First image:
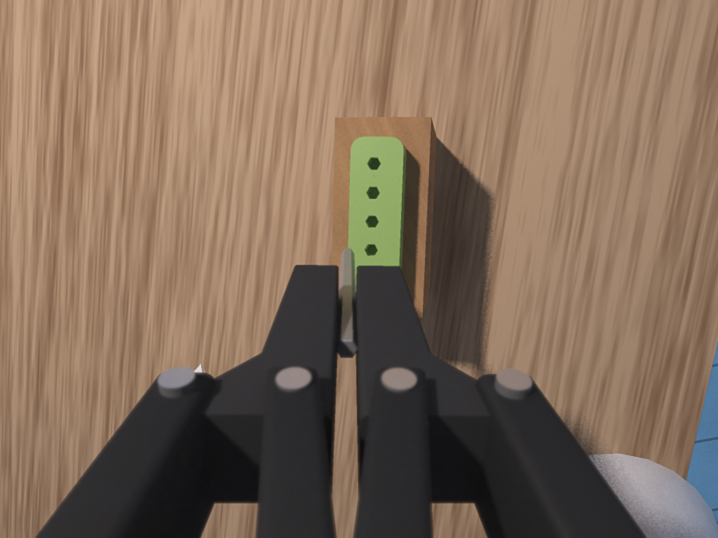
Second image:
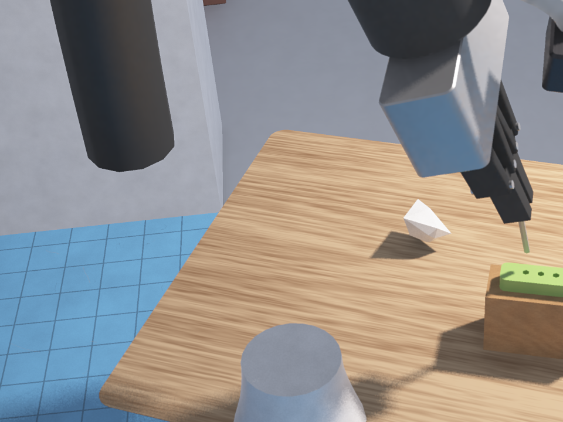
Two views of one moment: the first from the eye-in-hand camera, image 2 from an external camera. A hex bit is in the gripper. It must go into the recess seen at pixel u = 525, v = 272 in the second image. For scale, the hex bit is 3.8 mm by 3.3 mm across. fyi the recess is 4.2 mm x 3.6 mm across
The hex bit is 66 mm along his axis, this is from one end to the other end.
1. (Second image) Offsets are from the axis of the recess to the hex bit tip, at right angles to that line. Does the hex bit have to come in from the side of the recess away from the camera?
Yes
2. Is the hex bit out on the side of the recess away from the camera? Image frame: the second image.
Yes
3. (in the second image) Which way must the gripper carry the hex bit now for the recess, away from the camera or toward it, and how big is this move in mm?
Toward the camera, 4.9 mm.
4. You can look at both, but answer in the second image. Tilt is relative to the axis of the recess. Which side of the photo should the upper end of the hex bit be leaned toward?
The right.
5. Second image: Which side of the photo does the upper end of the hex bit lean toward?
The left.
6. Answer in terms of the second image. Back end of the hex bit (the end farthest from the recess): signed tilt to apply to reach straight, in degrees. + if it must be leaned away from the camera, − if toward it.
12°
